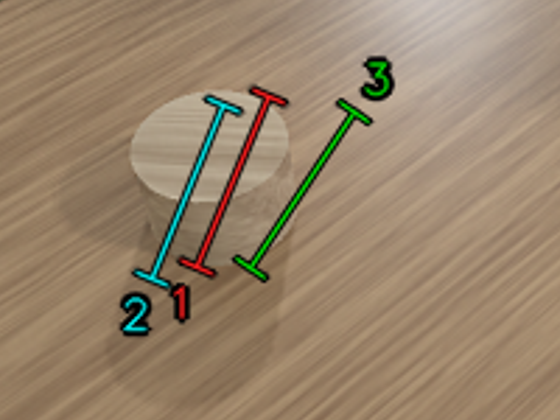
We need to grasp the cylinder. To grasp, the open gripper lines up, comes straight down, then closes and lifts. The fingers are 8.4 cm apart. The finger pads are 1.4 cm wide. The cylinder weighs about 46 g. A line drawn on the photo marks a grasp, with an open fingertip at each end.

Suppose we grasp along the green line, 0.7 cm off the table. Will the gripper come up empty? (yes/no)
yes
